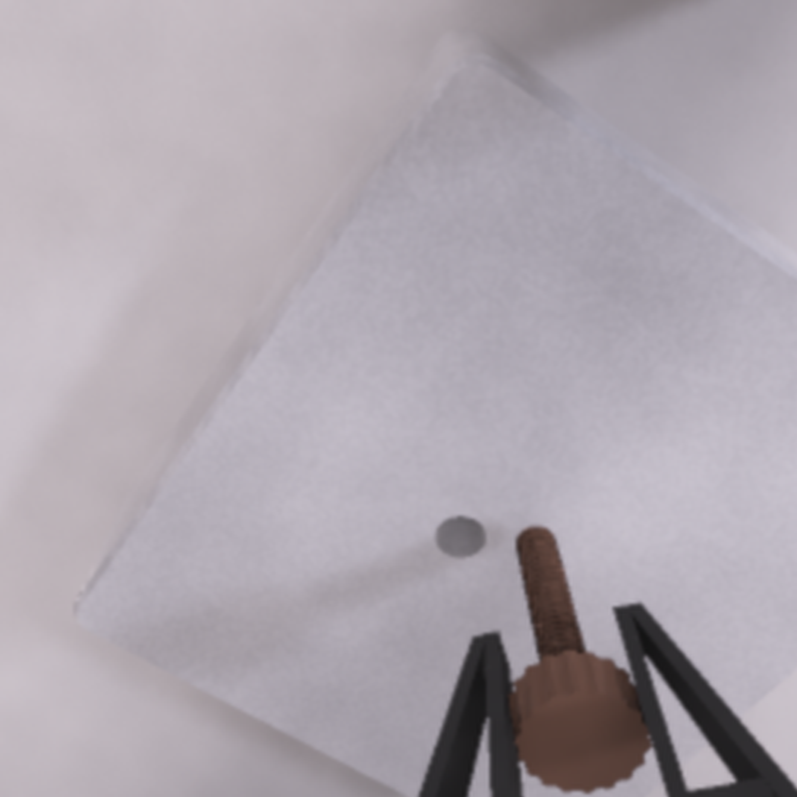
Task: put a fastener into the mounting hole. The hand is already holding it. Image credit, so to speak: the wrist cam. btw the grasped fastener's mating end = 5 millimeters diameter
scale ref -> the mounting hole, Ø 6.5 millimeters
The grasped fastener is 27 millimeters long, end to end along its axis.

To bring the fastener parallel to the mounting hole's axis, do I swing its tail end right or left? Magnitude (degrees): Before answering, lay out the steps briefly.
Tip at (535, 541)
20 mm back along its center line: (567, 679)
If it were straight, that would be at (564, 685)
The difference has a component of 4.4 px right
At about 10.5 px/mm, that's 4.4 / 10.5 = 0.4 mm
Its tail end leans asin(0.4 / 20) = 1° that way, so its tip points left
Answer: 1° left

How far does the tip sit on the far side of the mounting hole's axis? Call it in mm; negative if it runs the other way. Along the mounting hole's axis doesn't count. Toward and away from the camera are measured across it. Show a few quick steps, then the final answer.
Tip at (535, 541), mounting hole at (460, 537)
Gap along the axis ≈ 4.2 mm
Pushed straight in, it lands at (530, 517)
Its miss has a component of 12.6 px towards the camera
Scale that way ≈ 6.53 px/mm
Offset = 12.6 / 6.53 = 1.9 mm
Answer: -1.9

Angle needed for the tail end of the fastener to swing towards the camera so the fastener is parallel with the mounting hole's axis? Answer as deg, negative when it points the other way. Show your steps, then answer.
Tip at (535, 541)
20 mm back along its center line: (567, 679)
If it were straight, that would be at (564, 685)
The difference has a component of 5.8 px towards the camera
At about 7.75 px/mm, that's 5.8 / 7.75 = 0.7 mm
Its tail end leans asin(0.7 / 20) = 2° that way, so its tip points away from the camera
Answer: -2
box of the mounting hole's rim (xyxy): [434, 516, 486, 557]
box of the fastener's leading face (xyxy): [515, 524, 556, 558]
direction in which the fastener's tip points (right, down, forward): [0.04, -0.32, 0.95]
